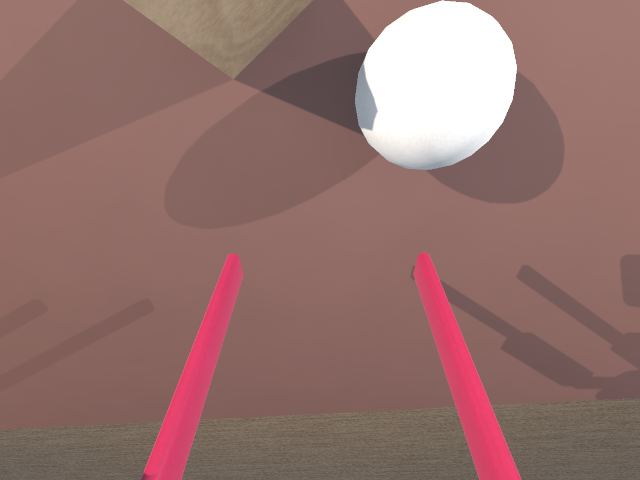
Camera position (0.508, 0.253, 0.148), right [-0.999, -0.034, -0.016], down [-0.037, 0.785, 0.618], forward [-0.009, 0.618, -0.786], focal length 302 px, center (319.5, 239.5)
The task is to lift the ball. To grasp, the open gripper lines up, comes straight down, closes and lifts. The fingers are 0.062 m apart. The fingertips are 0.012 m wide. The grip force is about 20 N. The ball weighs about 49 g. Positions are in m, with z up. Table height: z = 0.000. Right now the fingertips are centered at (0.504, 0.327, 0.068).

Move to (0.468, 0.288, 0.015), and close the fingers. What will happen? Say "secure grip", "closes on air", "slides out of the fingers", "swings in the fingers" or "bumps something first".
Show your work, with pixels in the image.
Open fingertips: (344, 114) and (492, 111)
Their height above the table: 0.015 m
Way in: clear.
The fingers overlap it by 0.039 m from their tips.
Width at the pads: 0.051 m
Once gripped, the pads press on it about 10° from head-on.
Weight: about 49 g
Center of mass: (428, 94), 0.010 m horizontally from the middle of where it's gripped
The pads can hold that.
Answer: secure grip

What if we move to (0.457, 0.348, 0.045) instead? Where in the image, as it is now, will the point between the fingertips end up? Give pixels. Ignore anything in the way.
(427, 266)

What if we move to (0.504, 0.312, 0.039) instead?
(329, 188)

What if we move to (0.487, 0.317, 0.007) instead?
(362, 166)

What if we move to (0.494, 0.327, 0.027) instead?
(348, 204)
